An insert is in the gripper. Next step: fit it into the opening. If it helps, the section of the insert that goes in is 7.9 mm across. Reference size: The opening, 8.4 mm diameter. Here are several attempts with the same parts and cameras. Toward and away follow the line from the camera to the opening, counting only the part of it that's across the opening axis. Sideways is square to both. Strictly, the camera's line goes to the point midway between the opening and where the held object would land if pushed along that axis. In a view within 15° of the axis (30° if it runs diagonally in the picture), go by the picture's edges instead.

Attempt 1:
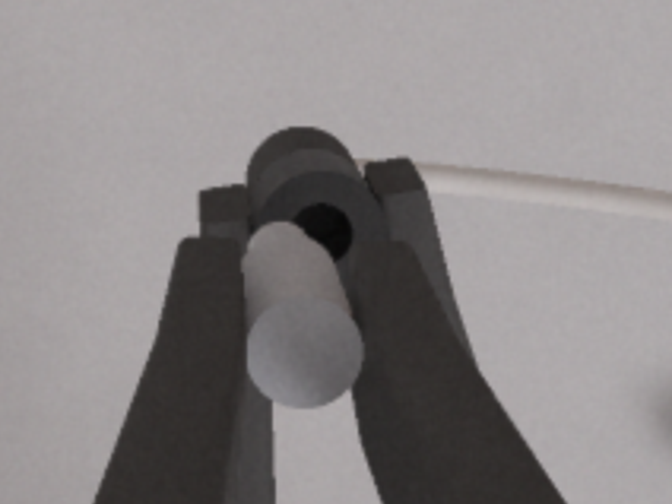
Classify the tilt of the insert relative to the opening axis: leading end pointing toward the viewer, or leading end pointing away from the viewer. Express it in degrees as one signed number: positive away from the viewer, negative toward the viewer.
0
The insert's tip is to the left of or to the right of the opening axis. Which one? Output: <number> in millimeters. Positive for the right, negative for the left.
-5.7
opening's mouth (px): [320, 234]
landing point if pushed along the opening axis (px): [274, 233]
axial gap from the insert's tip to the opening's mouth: 8.7 mm

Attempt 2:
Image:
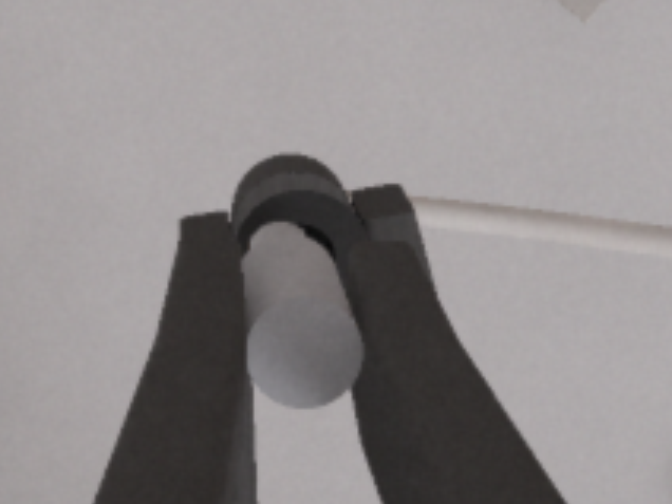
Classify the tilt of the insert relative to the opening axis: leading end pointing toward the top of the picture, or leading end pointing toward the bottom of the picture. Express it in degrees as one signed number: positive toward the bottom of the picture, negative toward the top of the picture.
-4
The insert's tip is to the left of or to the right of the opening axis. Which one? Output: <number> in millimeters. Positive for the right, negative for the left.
-2.8
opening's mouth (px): [301, 257]
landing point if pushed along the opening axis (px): [279, 251]
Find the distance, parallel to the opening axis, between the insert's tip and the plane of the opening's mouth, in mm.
Hard to tell when looking along the axis: about 0 to 14 mm. A side view would settle it.

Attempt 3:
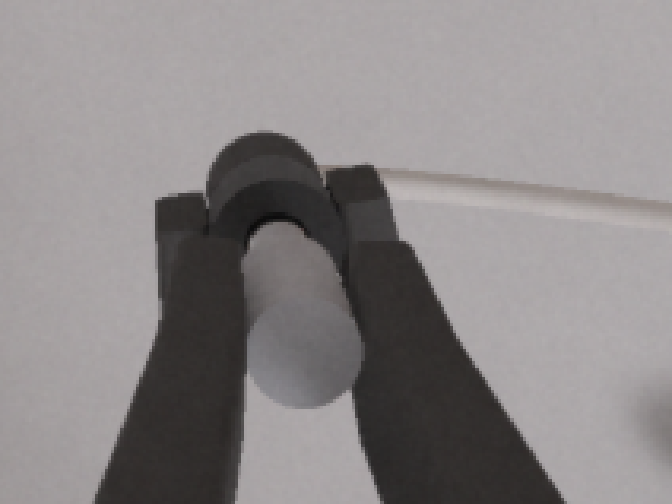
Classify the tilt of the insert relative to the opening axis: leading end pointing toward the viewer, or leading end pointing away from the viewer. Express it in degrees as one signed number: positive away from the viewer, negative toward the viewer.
0
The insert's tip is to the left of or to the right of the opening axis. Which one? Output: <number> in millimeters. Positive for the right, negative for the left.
0.0
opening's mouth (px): [277, 244]
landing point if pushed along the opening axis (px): [277, 244]
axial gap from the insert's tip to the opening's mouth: 3.2 mm

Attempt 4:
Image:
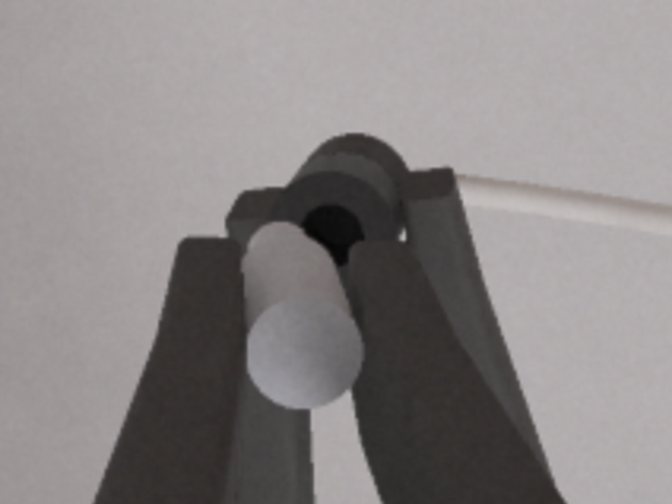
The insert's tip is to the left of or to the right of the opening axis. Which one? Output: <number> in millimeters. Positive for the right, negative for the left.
-4.7
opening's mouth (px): [331, 235]
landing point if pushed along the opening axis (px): [290, 234]
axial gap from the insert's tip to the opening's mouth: 9.5 mm

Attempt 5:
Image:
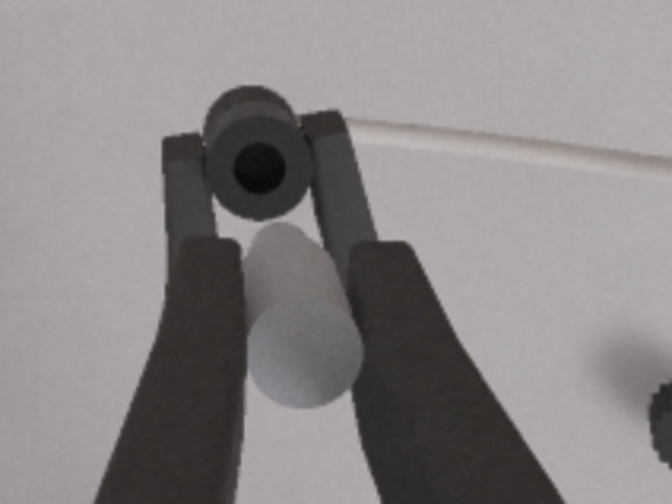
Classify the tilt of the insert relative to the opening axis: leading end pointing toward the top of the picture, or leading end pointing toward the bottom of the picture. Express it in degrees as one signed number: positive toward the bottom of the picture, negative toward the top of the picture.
0
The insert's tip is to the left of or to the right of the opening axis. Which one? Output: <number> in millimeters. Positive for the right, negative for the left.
0.0
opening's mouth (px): [259, 168]
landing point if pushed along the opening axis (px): [259, 167]
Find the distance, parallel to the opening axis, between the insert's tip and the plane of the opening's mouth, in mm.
Hard to tell when looking along the axis: about 42 to 65 mm. A side view would settle it.
